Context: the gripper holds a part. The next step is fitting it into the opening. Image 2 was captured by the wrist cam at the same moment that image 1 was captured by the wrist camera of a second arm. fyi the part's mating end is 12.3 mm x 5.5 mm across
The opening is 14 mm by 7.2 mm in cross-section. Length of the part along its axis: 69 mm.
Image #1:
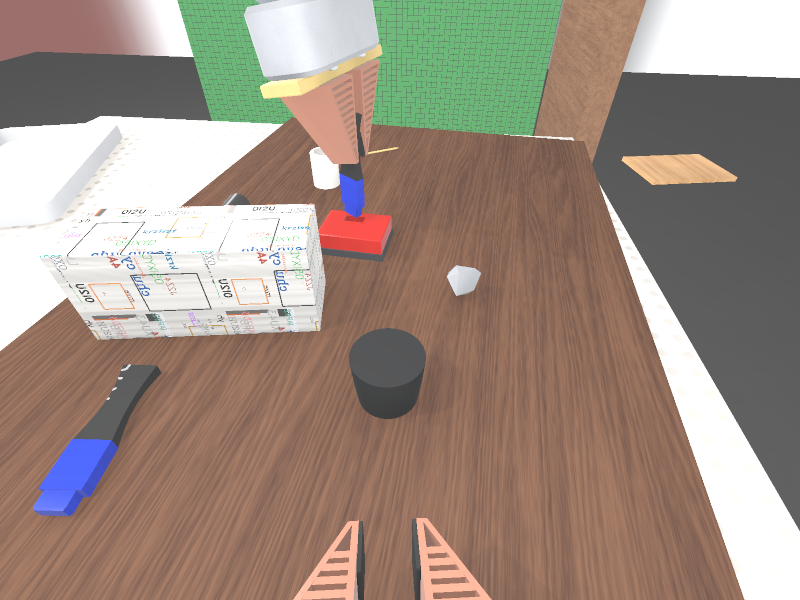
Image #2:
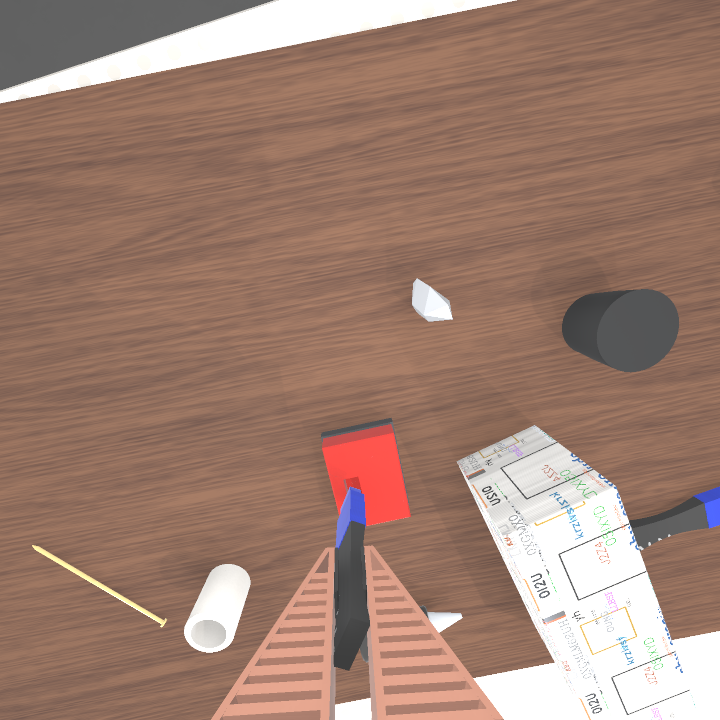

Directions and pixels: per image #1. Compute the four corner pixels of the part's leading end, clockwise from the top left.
[345, 212], [350, 209], [361, 215], [355, 217]

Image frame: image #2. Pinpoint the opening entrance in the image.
[353, 490]

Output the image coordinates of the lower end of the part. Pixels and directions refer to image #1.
[353, 213]

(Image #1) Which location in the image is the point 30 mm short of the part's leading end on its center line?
[351, 173]

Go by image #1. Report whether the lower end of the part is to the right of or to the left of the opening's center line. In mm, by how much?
left, 0.7 mm

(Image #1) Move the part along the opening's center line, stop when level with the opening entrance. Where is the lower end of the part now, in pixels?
[353, 217]

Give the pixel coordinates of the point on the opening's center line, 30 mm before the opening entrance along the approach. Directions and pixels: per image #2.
[355, 535]

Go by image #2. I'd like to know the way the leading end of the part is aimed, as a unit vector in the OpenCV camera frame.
[-0.02, -0.20, 0.98]

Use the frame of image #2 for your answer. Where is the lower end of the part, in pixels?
[350, 498]

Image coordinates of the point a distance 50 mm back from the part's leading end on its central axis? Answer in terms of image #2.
[350, 587]

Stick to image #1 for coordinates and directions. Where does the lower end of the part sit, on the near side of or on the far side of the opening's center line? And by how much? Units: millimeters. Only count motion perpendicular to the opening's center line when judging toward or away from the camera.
far side, 2.2 mm

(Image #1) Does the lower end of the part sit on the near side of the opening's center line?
no

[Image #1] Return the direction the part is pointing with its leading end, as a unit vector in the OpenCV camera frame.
[-0.04, 0.75, 0.66]

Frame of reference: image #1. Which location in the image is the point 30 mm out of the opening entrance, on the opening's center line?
[351, 179]

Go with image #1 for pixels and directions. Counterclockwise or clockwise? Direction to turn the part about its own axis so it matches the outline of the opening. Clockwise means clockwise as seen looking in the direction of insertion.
counterclockwise

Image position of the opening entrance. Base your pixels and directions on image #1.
[354, 218]

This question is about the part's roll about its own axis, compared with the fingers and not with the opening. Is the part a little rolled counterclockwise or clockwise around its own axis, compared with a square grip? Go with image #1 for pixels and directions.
clockwise

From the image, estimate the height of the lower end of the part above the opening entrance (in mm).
3.0 mm

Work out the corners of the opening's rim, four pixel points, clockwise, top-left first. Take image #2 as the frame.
[343, 479], [358, 476], [364, 502], [349, 505]

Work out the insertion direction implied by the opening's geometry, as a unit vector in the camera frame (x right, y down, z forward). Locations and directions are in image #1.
[-0.01, 0.75, 0.66]

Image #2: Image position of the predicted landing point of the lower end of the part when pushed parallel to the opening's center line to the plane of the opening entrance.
[350, 494]

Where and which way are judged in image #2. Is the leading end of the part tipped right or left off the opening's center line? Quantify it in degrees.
right, 1 degree
